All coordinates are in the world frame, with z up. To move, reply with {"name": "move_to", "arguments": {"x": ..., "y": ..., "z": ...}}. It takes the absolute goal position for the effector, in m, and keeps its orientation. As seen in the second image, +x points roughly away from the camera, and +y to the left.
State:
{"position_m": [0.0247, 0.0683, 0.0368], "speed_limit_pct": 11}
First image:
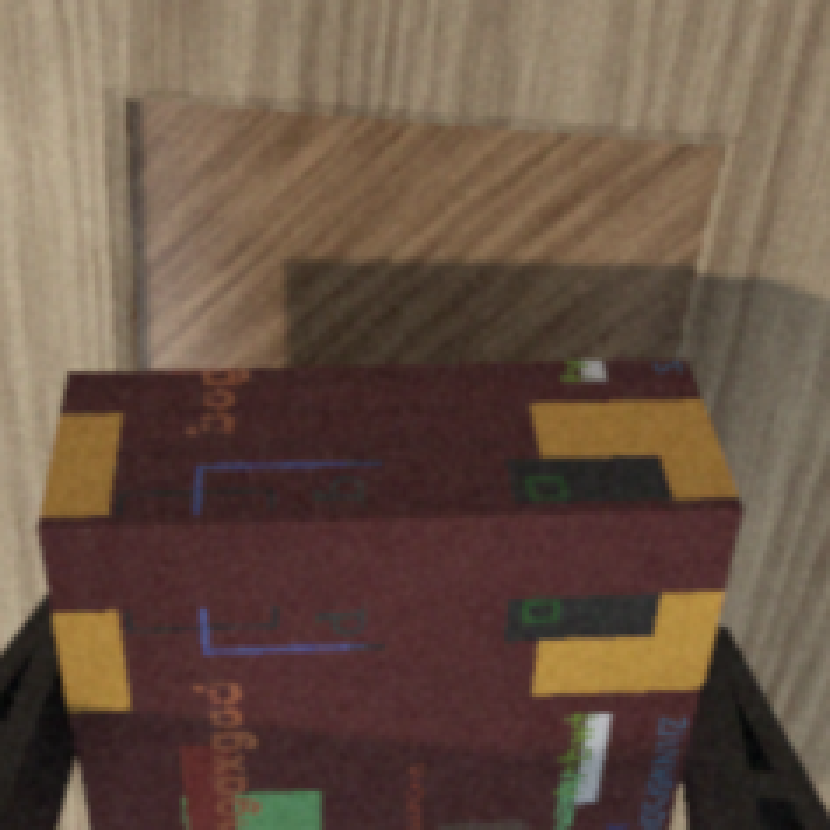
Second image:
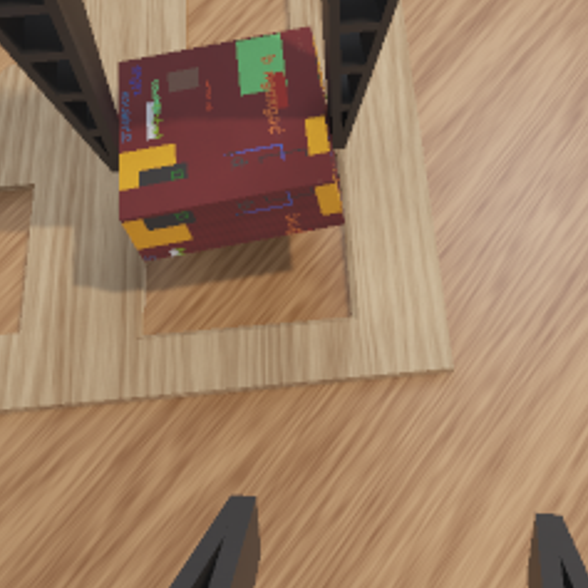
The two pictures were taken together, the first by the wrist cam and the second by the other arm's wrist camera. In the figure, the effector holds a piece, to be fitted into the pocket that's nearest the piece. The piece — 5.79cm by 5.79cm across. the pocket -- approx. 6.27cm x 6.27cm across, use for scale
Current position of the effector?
[0.0247, 0.0683, 0.0368]

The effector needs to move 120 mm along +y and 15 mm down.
{"name": "move_to", "arguments": {"x": 0.0247, "y": 0.1883, "z": 0.0218}}
